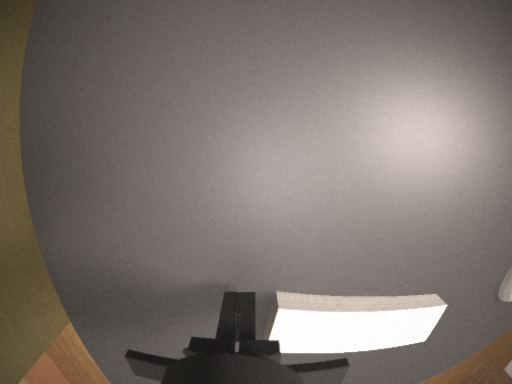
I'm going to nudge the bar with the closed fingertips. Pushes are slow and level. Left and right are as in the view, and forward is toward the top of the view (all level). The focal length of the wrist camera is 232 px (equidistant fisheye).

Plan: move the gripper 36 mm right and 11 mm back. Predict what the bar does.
It slides along with almost no turn.

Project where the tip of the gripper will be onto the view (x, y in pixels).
(295, 317)

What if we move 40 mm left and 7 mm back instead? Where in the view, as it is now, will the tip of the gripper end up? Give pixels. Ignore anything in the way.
(181, 310)

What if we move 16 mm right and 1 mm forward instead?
(266, 304)

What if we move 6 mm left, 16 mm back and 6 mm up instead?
(231, 329)

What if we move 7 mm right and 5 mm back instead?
(251, 311)

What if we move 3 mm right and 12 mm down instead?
(245, 295)
